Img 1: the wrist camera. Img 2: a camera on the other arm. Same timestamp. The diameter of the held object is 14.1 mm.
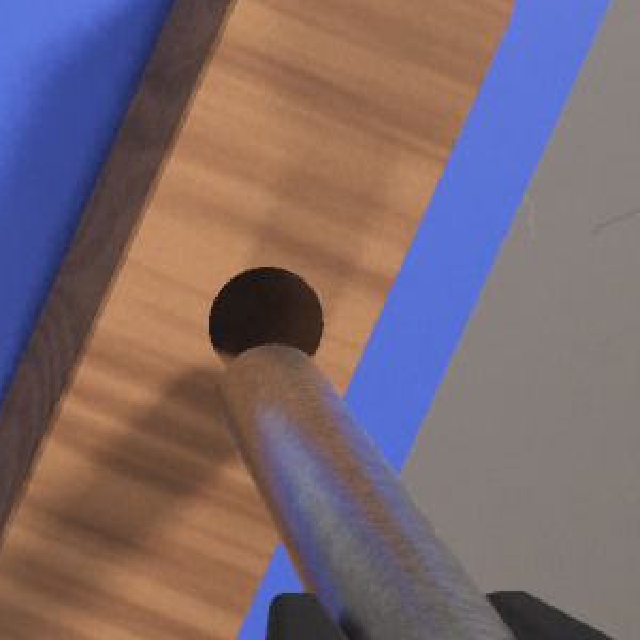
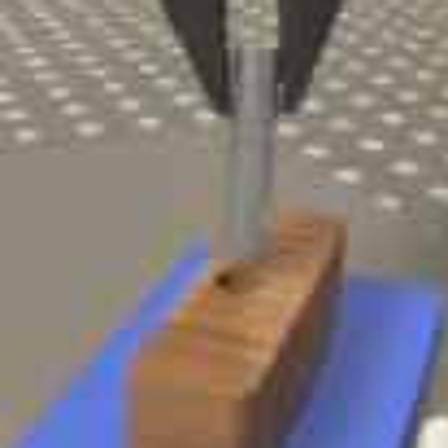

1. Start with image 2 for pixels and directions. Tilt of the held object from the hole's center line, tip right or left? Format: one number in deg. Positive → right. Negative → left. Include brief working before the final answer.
Tip at [244, 248]
50 mm back along its center line: [255, 85]
If it were straight, that would be at [251, 91]
The difference has a component of 3.7 px right
At about 3.39 px/mm, that's 3.7 / 3.39 = 1.1 mm
Its back end leans asin(1.1 / 50) = 1° that way, so its tip points left
So: -1
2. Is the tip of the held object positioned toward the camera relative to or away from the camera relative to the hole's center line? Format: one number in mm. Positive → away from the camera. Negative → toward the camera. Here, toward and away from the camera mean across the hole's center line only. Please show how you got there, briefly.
Image 2: tip at [244, 248], hole at [239, 280]
Image 1: tip at [270, 393], hole at [266, 324]
Let g be the gap along the axis, d the offset away from image 2's camera, and s the offset to the right in image 2
s ≈ 0.9 mm
In image 2 it looks 9.9 mm out along the axis: 0.88 g + 0.47 d = 9.9
In image 1 it looks 7.1 mm across the axis (down is positive): 0.88 d + 0.48 s = 7.1
Solving: g = 7.2 mm, d = 7.6 mm
So: 7.6
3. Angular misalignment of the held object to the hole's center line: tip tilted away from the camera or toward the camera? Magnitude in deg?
toward, 12 degrees
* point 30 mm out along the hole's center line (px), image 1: [360, 388]
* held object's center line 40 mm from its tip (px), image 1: [397, 608]
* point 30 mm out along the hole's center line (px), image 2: [244, 189]
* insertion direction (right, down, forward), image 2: [0.00, 0.95, 0.33]
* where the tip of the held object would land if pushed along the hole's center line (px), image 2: [243, 268]
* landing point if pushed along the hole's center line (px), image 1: [253, 377]
